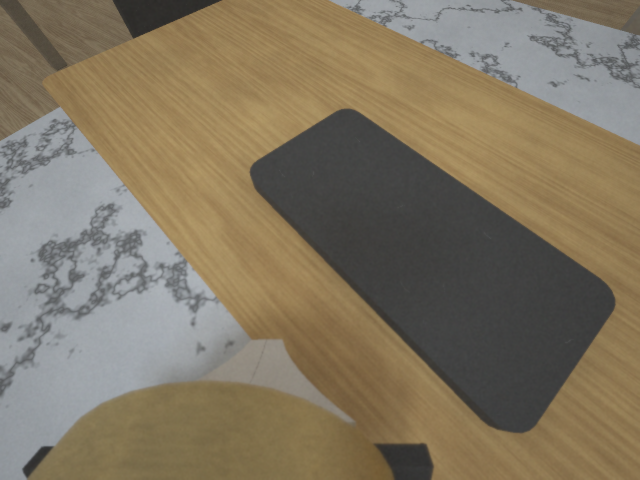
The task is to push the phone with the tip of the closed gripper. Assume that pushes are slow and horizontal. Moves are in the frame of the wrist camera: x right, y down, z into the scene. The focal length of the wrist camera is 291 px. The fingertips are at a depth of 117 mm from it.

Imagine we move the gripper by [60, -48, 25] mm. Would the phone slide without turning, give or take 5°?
Yes
